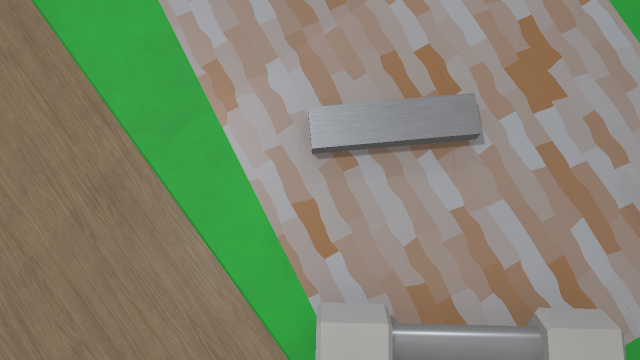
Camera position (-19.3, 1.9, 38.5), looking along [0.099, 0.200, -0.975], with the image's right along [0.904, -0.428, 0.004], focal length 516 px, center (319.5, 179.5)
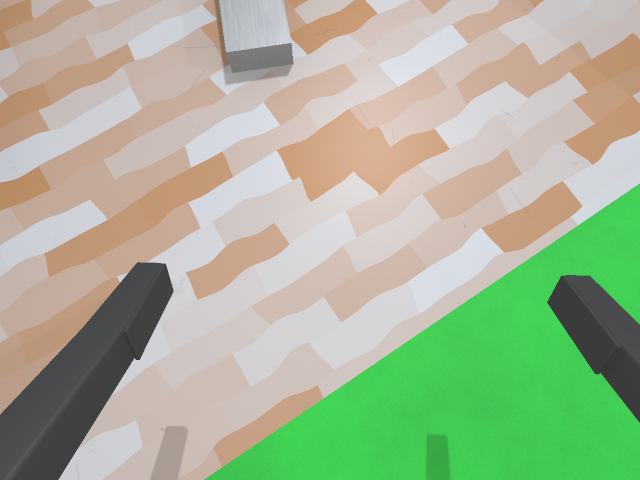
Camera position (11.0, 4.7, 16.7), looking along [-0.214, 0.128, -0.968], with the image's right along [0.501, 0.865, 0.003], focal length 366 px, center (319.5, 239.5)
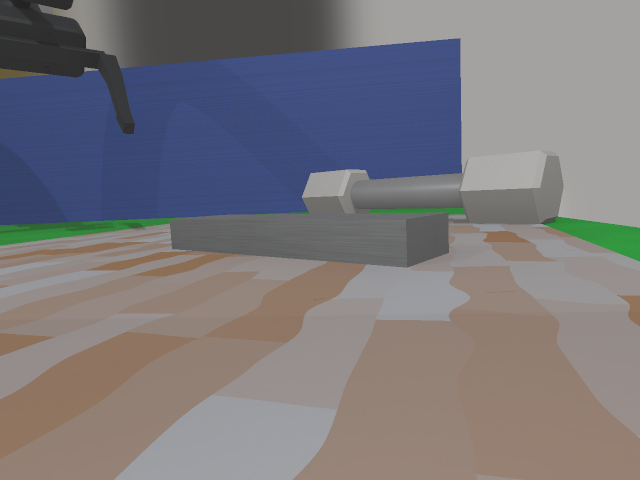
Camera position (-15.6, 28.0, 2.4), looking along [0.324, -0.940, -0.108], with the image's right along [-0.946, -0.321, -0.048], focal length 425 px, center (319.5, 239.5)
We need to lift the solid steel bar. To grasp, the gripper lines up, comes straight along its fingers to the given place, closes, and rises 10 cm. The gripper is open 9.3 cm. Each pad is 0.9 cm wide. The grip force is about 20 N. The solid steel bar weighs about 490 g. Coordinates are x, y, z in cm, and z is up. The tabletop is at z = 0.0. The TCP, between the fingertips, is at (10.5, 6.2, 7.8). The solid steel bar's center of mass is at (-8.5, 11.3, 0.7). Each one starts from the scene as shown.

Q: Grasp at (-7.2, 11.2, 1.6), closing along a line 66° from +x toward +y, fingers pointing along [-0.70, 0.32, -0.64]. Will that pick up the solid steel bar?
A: Yes

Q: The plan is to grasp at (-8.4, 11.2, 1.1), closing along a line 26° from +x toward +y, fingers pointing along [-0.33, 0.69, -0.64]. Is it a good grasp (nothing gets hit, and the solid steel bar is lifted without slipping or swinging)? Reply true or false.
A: false

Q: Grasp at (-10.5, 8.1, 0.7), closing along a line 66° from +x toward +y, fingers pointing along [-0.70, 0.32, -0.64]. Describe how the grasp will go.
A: A finger hits the solid steel bar on the way in.

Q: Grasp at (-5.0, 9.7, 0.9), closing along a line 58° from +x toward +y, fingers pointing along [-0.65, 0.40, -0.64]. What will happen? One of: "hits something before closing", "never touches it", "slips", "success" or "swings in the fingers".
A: swings in the fingers

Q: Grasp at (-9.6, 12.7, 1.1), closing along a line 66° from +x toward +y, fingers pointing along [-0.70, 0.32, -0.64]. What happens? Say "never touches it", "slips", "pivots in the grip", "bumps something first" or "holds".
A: holds

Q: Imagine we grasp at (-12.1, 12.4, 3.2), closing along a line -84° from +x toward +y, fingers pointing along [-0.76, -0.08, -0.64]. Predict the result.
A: The fingers miss it, and close on air.

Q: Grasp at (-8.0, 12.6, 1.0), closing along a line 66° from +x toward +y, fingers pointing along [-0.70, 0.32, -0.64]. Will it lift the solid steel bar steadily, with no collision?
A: Yes
